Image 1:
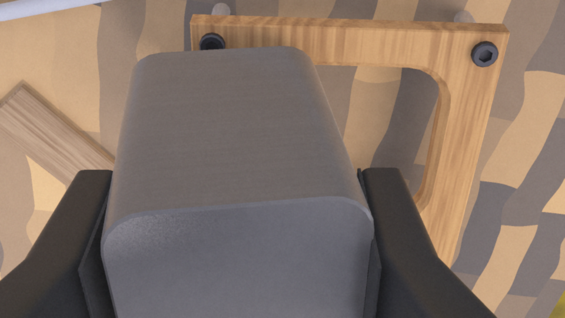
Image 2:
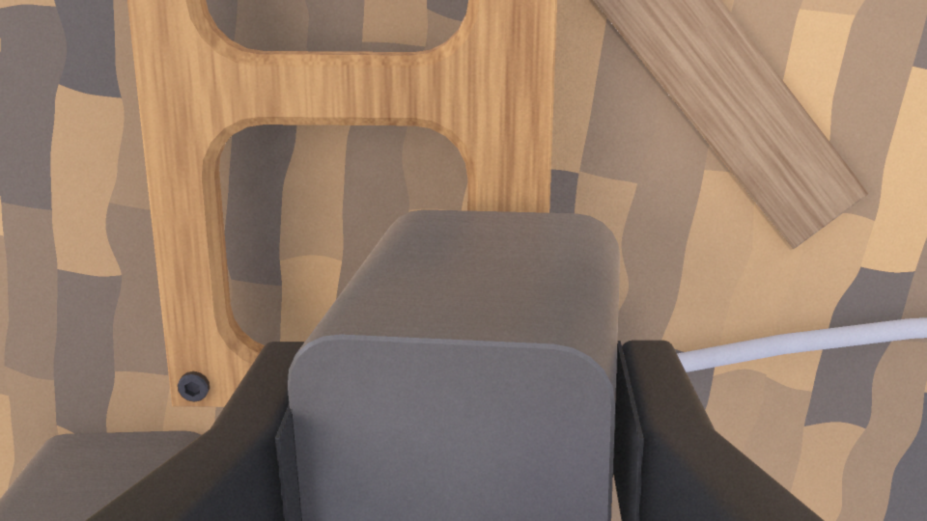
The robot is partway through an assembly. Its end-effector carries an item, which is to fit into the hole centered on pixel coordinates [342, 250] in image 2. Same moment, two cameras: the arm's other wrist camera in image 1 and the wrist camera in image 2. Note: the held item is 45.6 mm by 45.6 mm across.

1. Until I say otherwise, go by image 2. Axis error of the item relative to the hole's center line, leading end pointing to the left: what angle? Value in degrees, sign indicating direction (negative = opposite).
-8
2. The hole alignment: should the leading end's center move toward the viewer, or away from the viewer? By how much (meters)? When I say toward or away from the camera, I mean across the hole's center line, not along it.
Toward, 0.006 m
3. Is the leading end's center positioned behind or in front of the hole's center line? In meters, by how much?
Behind, 0.006 m
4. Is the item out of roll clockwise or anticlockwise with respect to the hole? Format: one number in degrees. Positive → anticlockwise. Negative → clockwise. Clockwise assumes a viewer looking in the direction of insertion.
2
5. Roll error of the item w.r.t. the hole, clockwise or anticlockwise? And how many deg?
Anticlockwise, 2°
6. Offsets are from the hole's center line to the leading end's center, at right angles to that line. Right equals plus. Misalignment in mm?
33 mm
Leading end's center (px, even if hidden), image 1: (227, 129)
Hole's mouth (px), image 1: (344, 150)
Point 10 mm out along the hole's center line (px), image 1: (347, 171)
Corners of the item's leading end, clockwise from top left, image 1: (126, 55), (314, 45), (310, 190), (150, 203)
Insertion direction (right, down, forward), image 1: [0.02, -0.57, 0.82]
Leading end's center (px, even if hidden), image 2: (500, 321)
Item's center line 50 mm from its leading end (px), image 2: (459, 453)
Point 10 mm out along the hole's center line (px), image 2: (335, 267)
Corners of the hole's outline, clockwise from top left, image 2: (207, 126), (467, 128), (466, 364), (227, 361)
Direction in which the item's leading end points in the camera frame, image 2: [0.16, -0.34, 0.93]
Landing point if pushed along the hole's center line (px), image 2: (499, 303)
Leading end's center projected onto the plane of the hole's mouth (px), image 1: (230, 112)
